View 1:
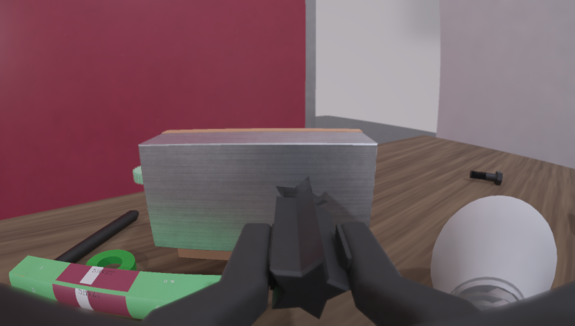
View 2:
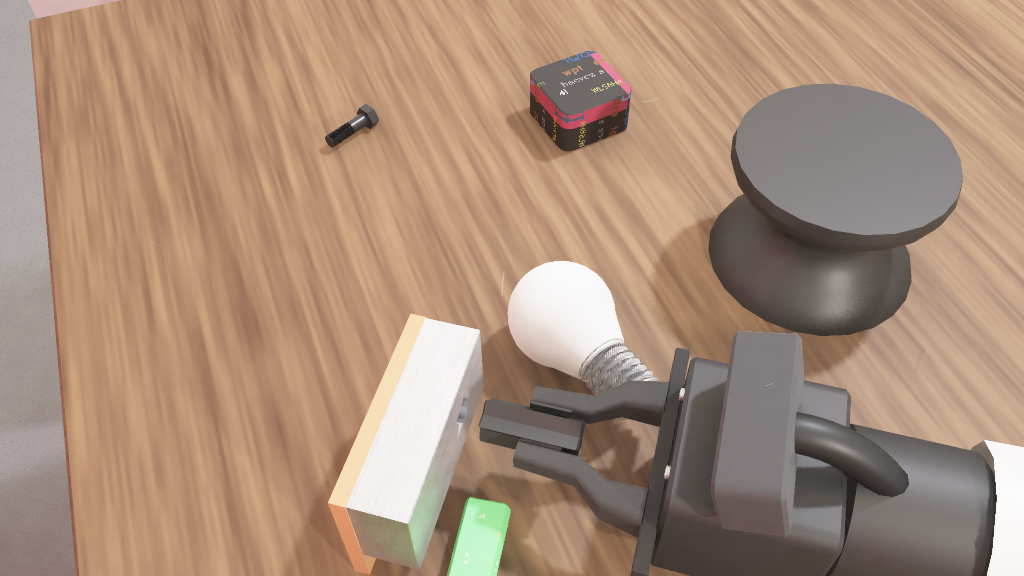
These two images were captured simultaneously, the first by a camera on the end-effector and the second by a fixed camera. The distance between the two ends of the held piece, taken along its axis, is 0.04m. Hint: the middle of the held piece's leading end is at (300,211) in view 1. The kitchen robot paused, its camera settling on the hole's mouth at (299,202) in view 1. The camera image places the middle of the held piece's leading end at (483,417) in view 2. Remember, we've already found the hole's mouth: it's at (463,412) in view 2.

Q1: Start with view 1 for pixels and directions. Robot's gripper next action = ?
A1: It's lined up and straight, so guide it straight in.
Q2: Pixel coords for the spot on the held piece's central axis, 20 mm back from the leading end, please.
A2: (303,243)
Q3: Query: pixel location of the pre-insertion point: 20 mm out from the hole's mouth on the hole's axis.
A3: (301,228)
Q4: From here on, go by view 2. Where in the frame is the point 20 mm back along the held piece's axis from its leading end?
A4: (531,428)
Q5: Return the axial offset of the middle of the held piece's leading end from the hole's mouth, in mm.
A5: 8.6
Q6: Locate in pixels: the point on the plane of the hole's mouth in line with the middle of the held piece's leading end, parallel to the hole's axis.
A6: (463,412)
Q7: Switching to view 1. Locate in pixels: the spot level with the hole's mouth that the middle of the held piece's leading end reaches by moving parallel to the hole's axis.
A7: (299,201)
